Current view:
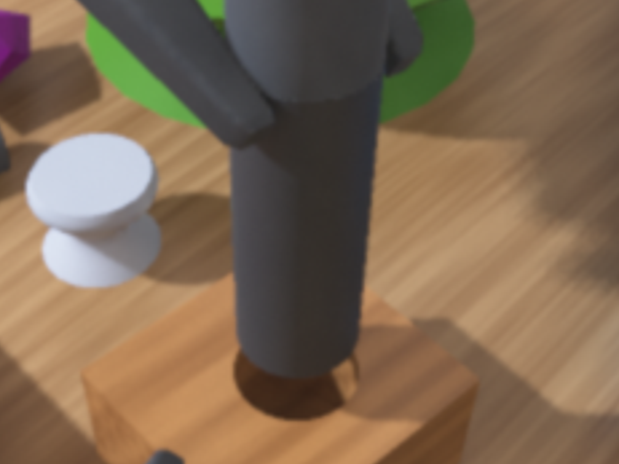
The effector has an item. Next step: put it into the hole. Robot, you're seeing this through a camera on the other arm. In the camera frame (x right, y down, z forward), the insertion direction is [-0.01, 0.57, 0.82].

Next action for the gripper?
It's lined up and straight, so guide it straight in.
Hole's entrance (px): (296, 369)
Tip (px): (297, 330)
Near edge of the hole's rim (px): (294, 421)
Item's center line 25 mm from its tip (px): (301, 208)
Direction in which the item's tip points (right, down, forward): [-0.01, 0.57, 0.82]
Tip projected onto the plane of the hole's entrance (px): (296, 369)
